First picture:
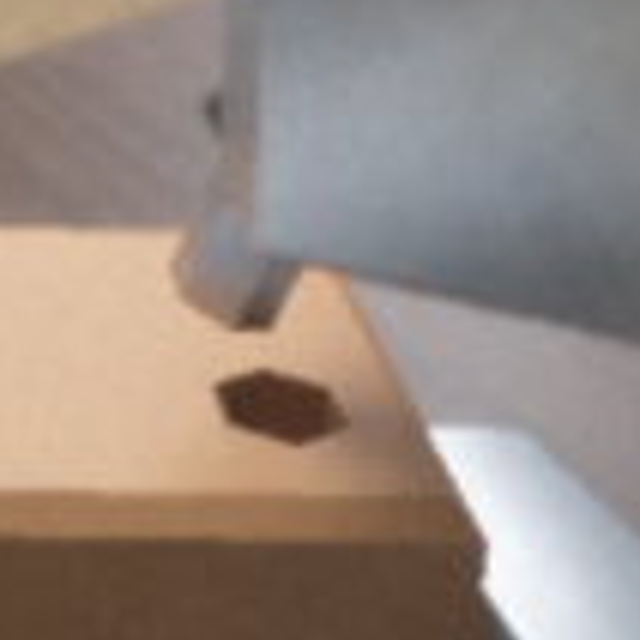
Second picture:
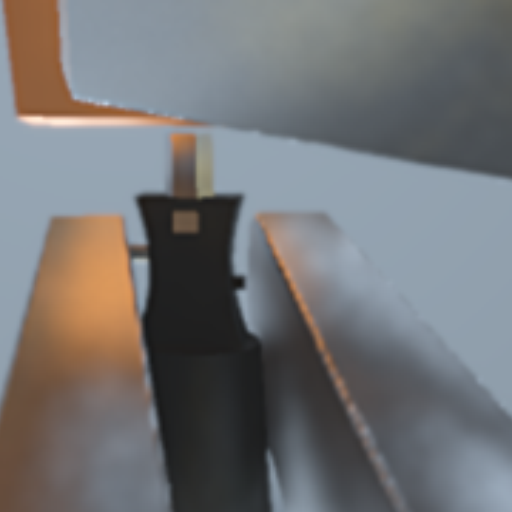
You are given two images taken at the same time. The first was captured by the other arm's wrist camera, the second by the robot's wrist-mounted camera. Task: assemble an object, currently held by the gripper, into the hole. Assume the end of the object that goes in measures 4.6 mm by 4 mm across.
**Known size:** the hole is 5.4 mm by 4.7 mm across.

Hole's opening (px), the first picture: (279, 405)
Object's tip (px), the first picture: (217, 301)
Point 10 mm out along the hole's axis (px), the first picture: (299, 172)
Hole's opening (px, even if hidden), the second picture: (193, 104)
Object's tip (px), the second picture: (188, 132)
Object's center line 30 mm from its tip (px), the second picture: (196, 481)
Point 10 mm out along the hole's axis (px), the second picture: (203, 207)
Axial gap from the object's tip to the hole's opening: 4 mm
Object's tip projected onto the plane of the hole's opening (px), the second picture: (184, 95)
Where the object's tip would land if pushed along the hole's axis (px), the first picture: (210, 384)
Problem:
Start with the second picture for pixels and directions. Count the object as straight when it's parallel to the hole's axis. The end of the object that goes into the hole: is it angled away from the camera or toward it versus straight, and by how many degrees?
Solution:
Away from the camera, 20°
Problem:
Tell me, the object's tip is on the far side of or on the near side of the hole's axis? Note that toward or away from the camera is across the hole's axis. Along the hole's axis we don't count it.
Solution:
Far side
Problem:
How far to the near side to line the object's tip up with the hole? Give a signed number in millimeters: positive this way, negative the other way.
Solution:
+3
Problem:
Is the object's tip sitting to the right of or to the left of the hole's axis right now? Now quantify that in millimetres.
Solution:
Left, 1 mm
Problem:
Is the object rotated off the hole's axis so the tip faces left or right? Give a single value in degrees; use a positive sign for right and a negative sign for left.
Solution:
+4
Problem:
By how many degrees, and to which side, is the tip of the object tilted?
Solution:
4° to the right
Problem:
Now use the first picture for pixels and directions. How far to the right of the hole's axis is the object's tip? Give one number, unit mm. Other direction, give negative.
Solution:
-3
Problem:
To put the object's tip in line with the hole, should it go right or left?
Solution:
Right
